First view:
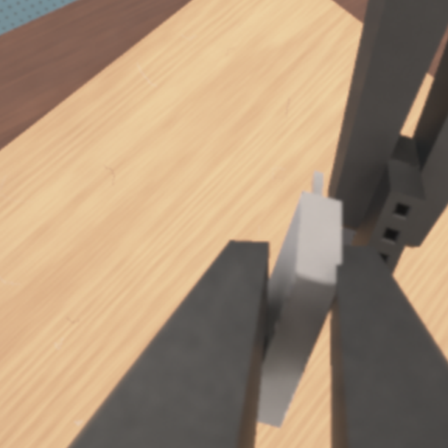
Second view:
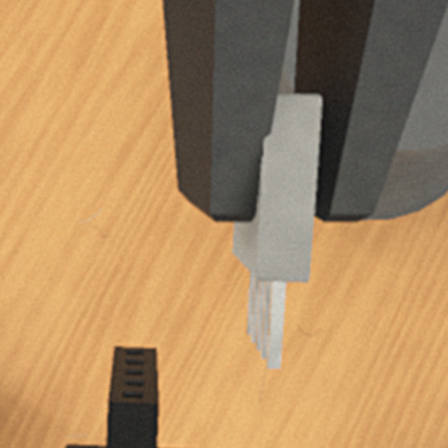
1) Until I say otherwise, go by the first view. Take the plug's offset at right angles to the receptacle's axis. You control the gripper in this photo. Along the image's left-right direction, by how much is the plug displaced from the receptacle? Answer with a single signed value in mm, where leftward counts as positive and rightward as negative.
+13.5 mm
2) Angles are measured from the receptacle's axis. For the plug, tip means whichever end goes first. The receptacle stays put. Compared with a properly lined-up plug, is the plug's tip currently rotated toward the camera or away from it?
The tip is rotated 3° toward the camera.
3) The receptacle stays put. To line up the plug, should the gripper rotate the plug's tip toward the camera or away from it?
Rotate the tip 3° away from the camera.
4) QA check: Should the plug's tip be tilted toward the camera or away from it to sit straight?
The tip should be tilted 3° away from the camera.
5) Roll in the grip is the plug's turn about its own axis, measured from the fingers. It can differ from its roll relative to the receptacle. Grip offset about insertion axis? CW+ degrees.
+16°
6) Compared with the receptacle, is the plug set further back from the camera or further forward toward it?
Further forward
